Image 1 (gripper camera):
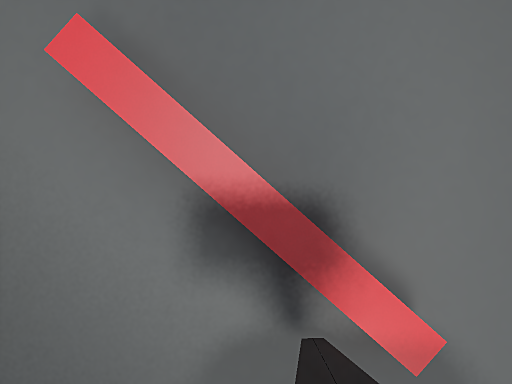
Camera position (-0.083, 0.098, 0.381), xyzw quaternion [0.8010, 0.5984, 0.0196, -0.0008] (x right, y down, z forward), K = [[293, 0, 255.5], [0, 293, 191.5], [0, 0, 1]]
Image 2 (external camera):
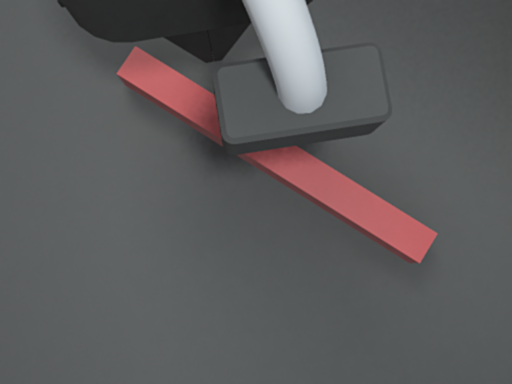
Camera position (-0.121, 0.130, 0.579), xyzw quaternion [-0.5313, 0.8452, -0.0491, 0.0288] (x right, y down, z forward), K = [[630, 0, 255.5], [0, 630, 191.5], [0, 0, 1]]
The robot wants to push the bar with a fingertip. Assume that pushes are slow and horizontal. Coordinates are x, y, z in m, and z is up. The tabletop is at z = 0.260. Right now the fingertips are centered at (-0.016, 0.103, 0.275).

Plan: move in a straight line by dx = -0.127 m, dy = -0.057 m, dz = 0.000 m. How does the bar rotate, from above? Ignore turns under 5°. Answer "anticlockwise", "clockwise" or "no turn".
no turn
